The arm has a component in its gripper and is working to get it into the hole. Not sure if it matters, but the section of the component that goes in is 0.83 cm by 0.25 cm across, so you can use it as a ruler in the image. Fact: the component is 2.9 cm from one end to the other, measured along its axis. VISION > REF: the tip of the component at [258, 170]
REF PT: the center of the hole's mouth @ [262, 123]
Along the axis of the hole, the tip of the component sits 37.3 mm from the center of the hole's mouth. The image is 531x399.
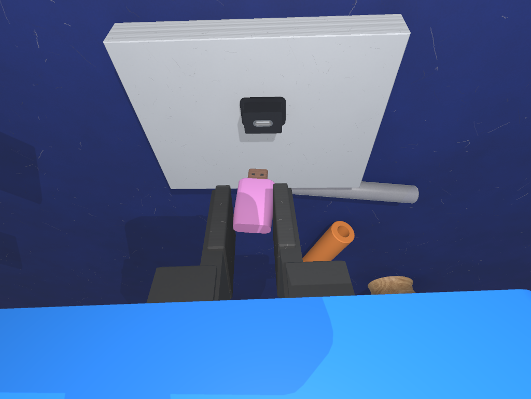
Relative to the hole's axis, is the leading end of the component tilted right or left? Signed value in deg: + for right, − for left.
3.1
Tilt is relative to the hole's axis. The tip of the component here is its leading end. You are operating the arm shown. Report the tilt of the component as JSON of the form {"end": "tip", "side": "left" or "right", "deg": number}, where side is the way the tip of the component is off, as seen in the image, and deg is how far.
{"end": "tip", "side": "right", "deg": 3.1}
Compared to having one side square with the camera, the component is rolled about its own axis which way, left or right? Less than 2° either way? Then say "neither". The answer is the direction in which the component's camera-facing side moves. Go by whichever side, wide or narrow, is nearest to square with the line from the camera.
Left
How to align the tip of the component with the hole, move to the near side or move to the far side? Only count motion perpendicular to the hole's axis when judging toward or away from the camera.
Far side
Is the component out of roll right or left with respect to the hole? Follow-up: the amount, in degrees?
Right, 1.8°
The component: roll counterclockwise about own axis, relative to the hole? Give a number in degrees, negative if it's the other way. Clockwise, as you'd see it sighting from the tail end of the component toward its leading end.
-1.8
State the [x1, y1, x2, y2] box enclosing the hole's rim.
[254, 121, 271, 125]
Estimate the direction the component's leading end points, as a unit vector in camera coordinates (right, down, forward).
[0.07, -0.81, 0.58]
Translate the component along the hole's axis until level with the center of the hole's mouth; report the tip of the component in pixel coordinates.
[260, 113]
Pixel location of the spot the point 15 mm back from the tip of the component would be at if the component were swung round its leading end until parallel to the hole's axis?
[257, 198]
